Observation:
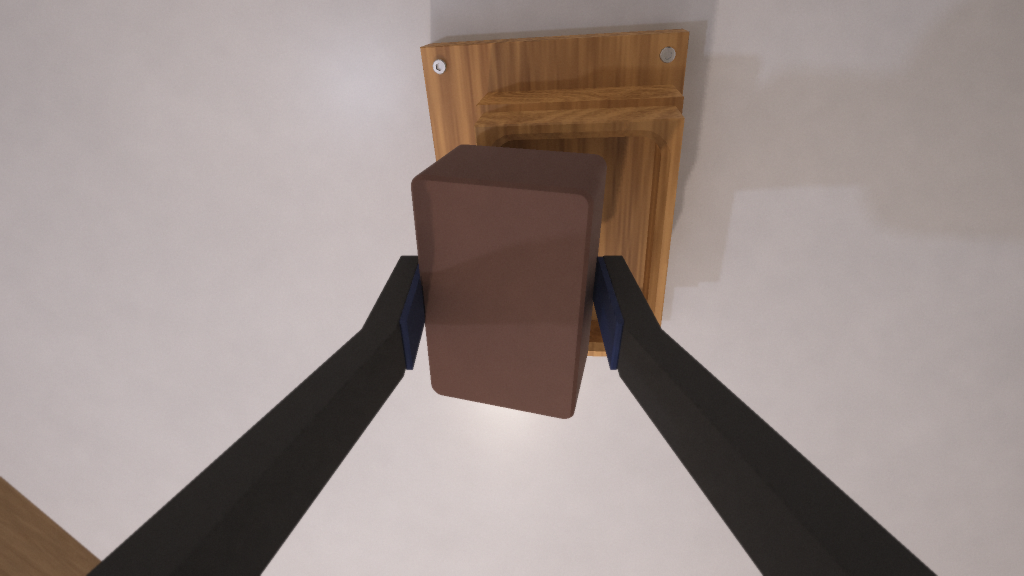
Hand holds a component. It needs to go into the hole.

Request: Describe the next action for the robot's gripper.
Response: Swing the component's back end 8.1° right, pivoting on its leading end. Roll it 3.6° counterclockwise, as seen from its back end. Move the component 13.0 mm right and 2.0 mm away from the camera. Then push it straight in.

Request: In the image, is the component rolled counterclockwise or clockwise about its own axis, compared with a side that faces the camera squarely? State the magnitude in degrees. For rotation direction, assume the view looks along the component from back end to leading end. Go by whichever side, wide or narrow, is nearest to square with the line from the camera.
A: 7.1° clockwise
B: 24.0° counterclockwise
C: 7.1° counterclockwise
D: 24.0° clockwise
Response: B
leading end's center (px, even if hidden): x=526, y=259
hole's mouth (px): x=575, y=254
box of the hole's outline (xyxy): [492, 137, 664, 347]
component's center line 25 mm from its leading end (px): x=499, y=309
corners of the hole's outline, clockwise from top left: x=492, y=142, x=664, y=137, x=644, y=347, x=508, y=343
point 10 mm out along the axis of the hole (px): x=574, y=272
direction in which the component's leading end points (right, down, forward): [0.26, -0.49, 0.83]

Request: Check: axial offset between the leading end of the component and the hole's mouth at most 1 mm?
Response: no
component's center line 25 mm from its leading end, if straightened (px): x=514, y=312
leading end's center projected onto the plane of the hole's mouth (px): x=529, y=243
